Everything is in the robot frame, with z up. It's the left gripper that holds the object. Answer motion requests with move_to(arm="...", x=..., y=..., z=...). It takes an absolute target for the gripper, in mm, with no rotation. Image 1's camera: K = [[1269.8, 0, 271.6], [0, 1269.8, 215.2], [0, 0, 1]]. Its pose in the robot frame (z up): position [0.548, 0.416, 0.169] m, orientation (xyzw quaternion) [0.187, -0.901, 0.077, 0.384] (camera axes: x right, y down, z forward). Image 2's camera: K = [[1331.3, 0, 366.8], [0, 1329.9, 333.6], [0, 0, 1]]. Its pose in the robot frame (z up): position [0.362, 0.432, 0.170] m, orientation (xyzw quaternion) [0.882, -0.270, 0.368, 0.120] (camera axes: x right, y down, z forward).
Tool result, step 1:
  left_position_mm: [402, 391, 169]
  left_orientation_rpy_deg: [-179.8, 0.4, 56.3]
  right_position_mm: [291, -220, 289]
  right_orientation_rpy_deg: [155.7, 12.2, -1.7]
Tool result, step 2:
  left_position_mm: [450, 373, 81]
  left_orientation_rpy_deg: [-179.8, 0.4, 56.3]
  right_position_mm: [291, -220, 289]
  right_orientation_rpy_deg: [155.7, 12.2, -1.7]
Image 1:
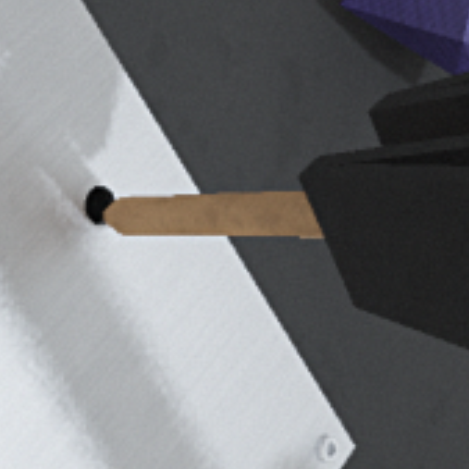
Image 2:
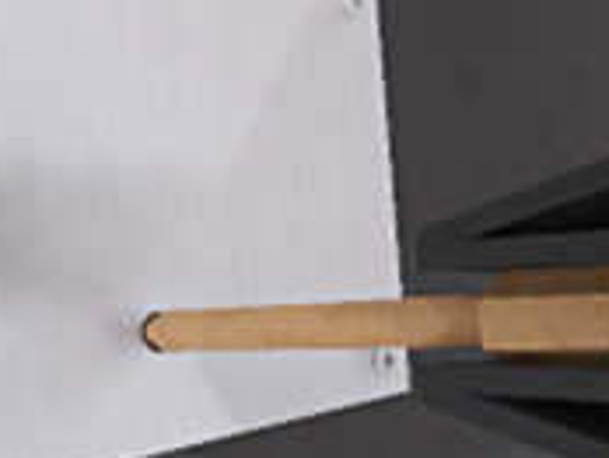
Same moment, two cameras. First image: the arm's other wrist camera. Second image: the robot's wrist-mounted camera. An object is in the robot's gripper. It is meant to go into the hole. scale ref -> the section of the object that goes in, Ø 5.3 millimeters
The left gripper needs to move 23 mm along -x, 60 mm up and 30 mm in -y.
move_to(arm="left", x=427, y=343, z=141)

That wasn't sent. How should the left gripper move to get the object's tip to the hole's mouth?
move_to(arm="left", x=451, y=372, z=80)

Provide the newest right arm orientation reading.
[155.7, 12.2, -1.7]
